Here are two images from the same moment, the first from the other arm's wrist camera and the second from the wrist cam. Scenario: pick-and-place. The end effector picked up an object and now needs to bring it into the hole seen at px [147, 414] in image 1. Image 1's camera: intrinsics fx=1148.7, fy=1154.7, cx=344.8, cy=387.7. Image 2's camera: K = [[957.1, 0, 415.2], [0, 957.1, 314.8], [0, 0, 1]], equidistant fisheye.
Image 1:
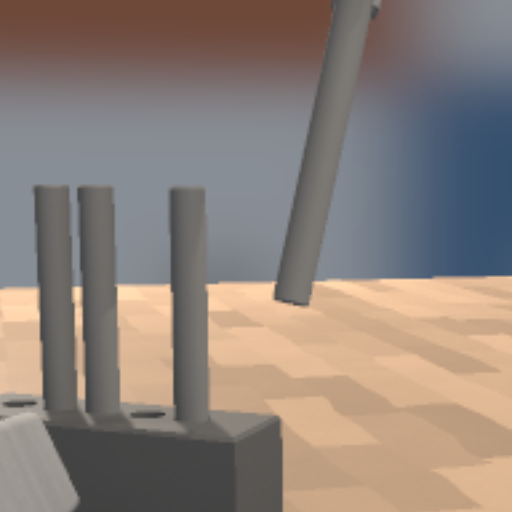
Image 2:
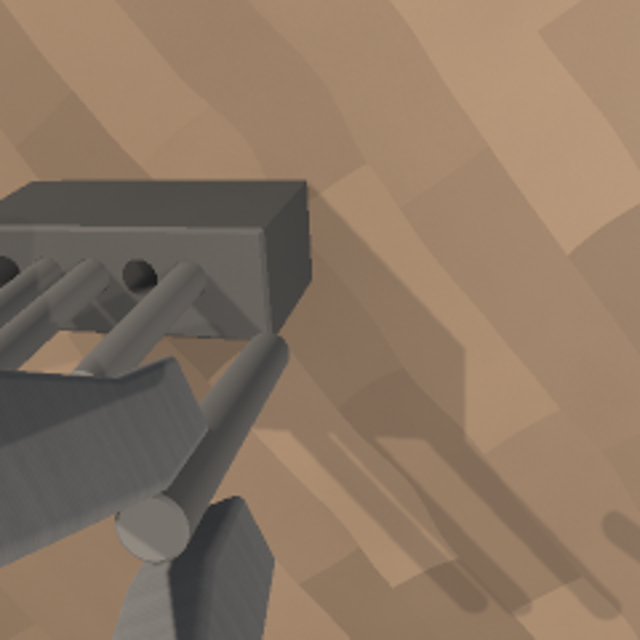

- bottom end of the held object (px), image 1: [290, 303]
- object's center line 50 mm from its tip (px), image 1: [340, 64]
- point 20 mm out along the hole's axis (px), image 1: [144, 325]
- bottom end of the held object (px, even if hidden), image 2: [268, 353]
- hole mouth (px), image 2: [139, 277]
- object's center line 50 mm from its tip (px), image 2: [209, 440]
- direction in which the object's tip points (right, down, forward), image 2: [0.00, -0.18, 0.98]
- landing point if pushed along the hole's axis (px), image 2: [304, 295]
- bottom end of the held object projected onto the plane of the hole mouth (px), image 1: [290, 430]
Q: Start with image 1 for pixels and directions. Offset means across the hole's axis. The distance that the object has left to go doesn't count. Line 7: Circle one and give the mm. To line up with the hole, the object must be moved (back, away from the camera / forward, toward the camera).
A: Back, away from the camera, 18 mm
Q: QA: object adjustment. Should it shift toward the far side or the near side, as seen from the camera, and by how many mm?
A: Far side, 18 mm
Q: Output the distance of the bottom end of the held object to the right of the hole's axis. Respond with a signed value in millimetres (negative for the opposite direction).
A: 31
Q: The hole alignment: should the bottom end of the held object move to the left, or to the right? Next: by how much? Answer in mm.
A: left, 31 mm
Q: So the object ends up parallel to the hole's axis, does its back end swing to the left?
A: yes
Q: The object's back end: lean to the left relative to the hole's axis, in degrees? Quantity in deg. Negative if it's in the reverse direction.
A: -13
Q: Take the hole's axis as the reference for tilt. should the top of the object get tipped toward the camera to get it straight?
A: yes
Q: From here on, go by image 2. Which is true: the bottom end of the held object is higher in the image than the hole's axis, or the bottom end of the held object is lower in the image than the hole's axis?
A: lower
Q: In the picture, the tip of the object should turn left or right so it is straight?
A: right
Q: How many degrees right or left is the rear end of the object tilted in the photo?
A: 8° right.
